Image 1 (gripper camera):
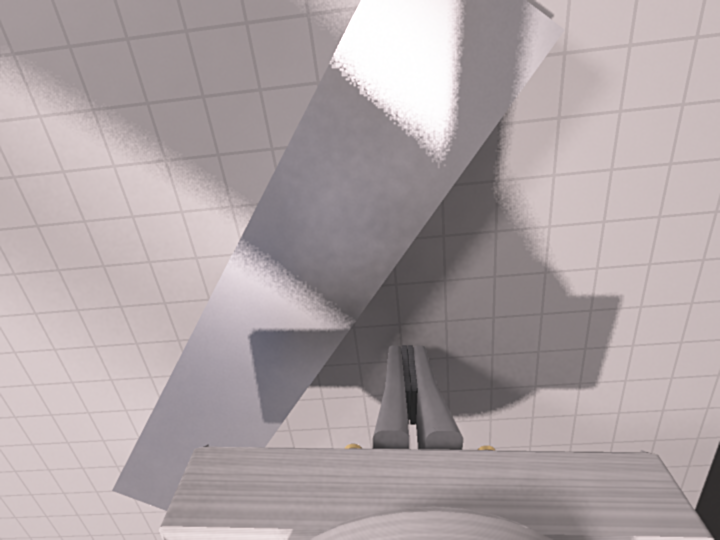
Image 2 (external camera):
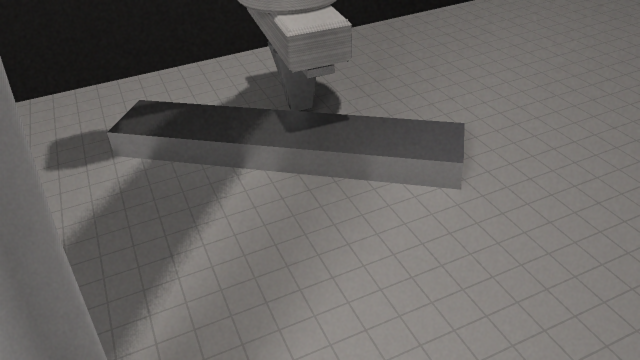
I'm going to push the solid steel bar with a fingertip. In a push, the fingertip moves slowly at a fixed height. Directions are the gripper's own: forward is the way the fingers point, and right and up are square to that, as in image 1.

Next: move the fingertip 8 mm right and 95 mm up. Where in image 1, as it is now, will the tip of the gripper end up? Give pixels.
(442, 91)

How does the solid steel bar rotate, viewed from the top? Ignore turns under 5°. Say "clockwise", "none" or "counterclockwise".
counterclockwise

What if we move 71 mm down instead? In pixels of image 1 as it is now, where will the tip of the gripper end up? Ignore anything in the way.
(402, 485)

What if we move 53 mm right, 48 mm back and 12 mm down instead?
(599, 503)

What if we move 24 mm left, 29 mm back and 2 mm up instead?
(337, 413)
